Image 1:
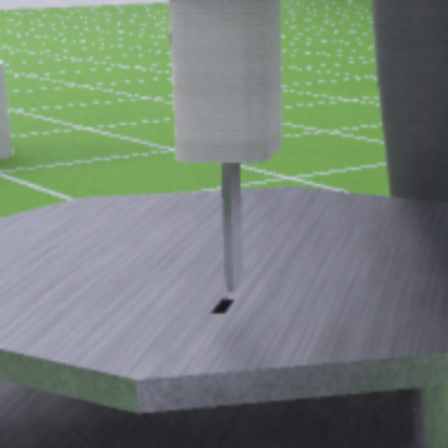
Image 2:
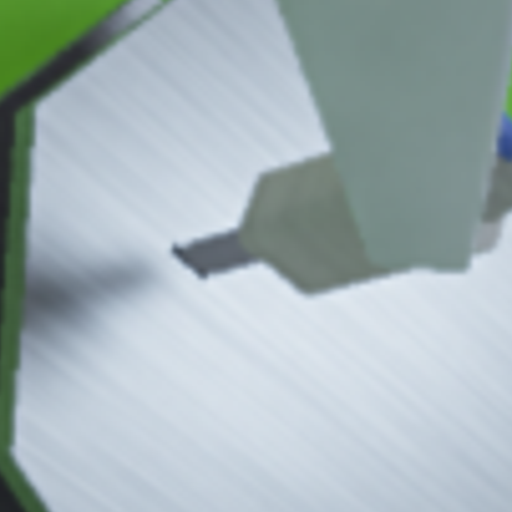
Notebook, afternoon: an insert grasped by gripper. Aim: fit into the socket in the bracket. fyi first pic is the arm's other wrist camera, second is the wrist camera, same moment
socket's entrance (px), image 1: (223, 306)
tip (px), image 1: (234, 288)
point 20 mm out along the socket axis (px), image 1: (217, 125)
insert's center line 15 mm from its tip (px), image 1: (230, 150)
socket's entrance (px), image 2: (189, 262)
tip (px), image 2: (190, 262)
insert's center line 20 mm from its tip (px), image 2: (323, 224)
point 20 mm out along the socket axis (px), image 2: (320, 225)
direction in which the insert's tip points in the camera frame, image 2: [-0.76, 0.22, 0.61]
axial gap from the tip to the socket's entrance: 3 mm
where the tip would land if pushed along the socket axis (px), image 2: (174, 266)
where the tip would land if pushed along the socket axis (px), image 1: (234, 311)
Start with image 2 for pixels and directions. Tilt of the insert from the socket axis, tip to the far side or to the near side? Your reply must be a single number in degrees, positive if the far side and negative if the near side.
0
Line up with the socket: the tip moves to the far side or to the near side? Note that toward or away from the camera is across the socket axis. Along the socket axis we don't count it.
far side
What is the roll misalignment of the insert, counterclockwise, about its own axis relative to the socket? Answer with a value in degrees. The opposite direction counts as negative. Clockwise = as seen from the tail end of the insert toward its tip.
0
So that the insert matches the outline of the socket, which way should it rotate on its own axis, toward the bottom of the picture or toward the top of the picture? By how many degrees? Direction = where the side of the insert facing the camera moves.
0°
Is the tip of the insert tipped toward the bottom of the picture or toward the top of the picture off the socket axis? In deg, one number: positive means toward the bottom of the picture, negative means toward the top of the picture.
0
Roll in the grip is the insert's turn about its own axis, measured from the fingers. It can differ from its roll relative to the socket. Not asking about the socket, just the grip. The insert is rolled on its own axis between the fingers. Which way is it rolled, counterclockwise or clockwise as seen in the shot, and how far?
Clockwise, 10°
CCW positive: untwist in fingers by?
+10°
